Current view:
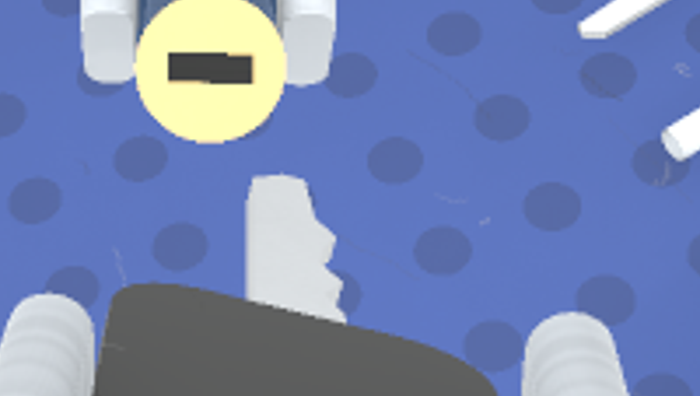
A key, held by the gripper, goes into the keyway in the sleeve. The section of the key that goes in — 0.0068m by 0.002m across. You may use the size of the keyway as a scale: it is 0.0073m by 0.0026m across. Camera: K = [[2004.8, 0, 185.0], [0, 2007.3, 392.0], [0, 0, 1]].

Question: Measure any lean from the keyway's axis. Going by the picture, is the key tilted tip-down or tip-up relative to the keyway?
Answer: tip-up

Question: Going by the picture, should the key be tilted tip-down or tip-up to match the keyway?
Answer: tip-down

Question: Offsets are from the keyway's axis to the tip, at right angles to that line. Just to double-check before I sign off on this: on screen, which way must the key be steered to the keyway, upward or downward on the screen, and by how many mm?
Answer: Upward, 8.8 mm

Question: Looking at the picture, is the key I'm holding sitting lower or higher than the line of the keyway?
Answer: lower

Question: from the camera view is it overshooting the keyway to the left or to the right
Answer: to the right

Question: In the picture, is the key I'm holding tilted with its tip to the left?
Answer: No

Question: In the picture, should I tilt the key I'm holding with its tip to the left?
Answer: Yes

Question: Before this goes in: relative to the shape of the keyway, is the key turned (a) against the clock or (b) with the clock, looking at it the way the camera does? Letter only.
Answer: b

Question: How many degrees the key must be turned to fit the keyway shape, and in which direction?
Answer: 13° counterclockwise

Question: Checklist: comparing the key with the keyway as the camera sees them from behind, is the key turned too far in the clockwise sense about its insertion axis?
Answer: Yes
